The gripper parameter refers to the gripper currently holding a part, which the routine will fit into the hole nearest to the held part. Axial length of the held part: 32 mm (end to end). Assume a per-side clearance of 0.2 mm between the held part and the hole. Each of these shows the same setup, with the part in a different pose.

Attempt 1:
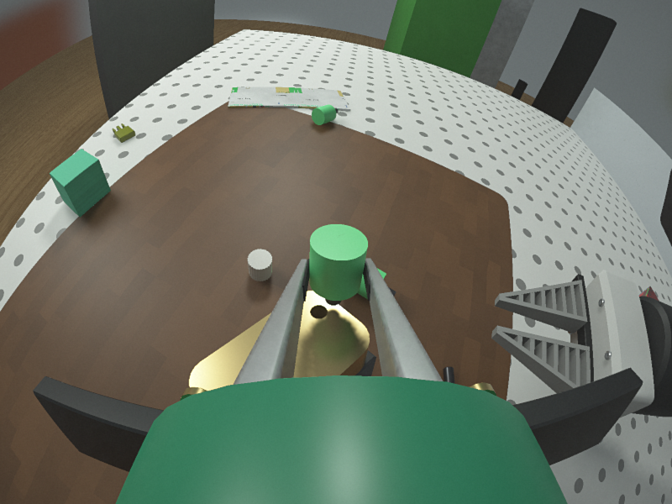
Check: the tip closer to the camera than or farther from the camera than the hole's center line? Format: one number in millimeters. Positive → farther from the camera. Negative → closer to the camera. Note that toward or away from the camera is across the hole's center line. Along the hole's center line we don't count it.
3
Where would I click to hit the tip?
[333, 299]
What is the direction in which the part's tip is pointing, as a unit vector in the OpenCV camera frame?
[-0.08, 0.75, 0.66]

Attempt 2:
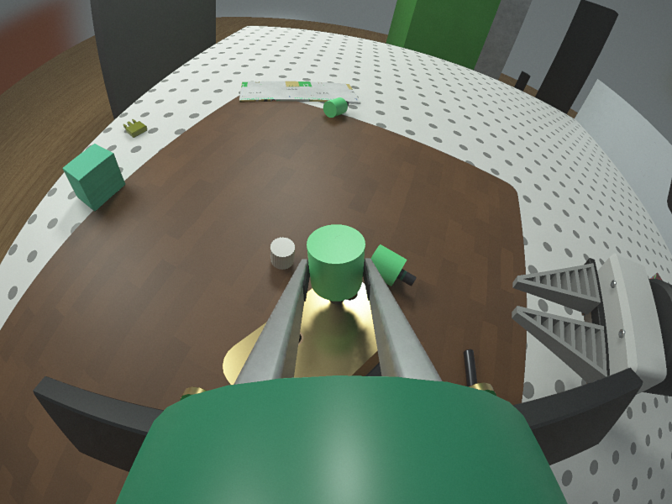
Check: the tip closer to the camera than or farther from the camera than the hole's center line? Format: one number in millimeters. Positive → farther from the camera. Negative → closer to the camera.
-4
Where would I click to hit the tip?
[336, 298]
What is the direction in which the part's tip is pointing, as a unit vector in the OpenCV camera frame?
[0.00, 0.71, 0.70]

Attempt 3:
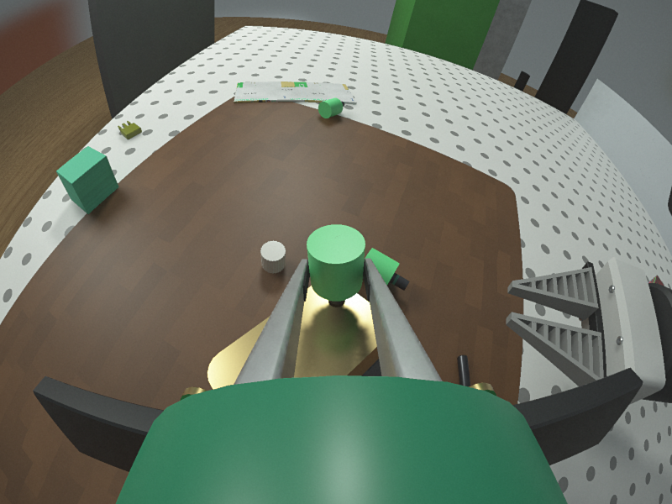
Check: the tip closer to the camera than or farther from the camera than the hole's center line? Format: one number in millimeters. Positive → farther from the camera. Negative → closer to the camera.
0
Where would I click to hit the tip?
[336, 298]
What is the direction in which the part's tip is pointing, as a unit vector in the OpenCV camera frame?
[0.00, 0.71, 0.70]

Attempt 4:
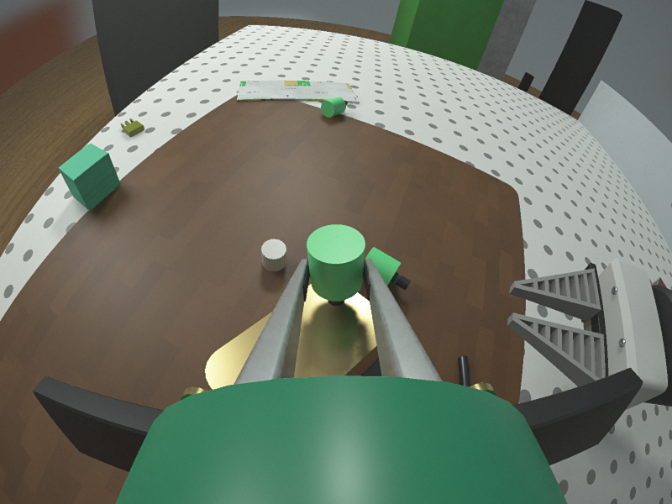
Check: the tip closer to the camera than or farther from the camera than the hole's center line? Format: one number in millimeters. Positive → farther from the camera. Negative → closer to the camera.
0
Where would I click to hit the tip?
[336, 298]
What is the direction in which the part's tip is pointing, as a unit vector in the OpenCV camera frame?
[0.00, 0.71, 0.70]

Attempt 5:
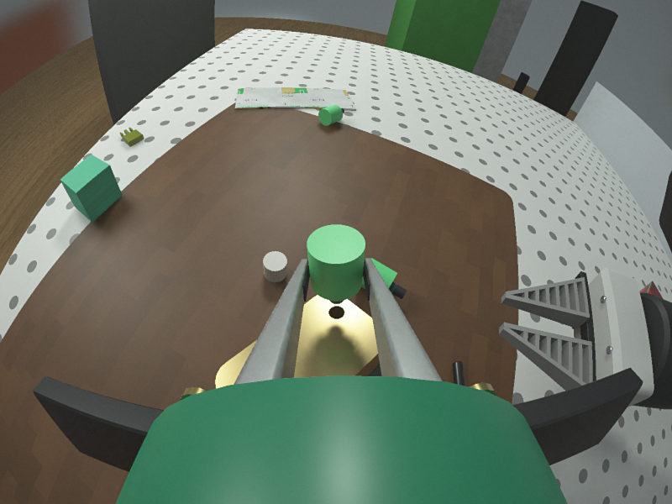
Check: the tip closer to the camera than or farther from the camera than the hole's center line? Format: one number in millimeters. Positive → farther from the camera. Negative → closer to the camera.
0
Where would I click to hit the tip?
[336, 298]
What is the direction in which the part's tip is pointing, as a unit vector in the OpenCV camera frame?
[0.00, 0.71, 0.70]

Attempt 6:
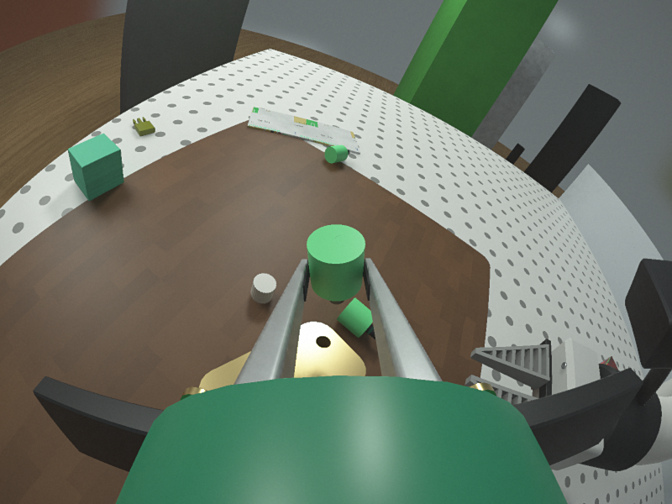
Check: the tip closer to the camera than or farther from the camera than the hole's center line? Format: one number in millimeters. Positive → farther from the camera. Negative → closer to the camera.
4
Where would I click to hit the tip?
[336, 298]
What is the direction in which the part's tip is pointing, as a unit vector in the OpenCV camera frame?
[0.00, 0.71, 0.70]

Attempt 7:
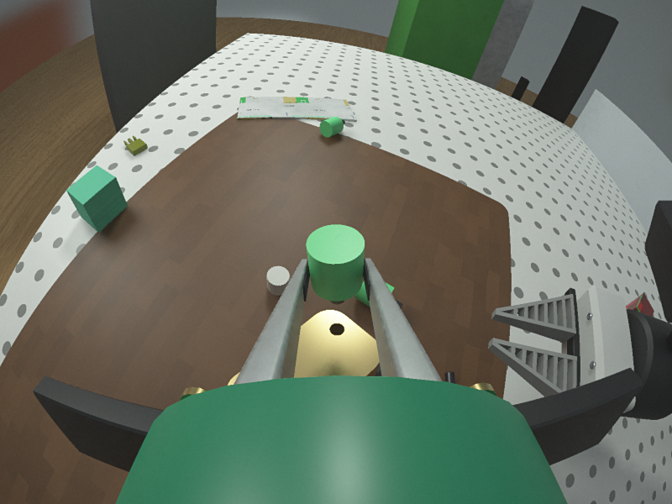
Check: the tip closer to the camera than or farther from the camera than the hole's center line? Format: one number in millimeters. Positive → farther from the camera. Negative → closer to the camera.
0
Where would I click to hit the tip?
[337, 298]
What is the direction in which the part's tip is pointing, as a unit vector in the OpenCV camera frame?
[0.02, 0.71, 0.70]

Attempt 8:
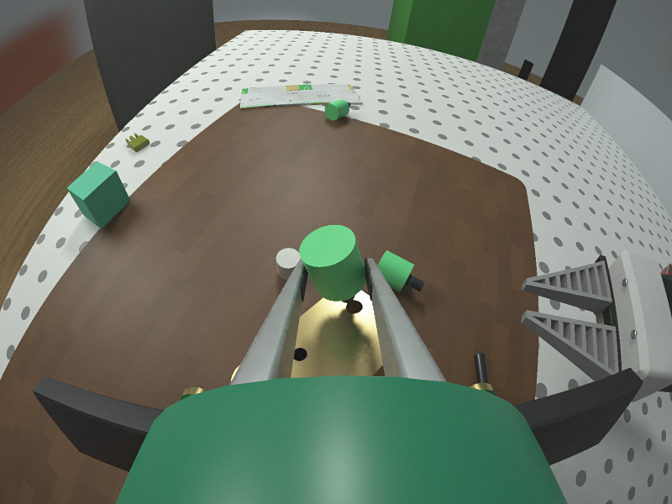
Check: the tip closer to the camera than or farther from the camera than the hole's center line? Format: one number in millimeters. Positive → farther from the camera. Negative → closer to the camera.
2
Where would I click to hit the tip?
[347, 296]
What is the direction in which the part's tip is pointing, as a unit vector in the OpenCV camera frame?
[0.25, 0.67, 0.70]
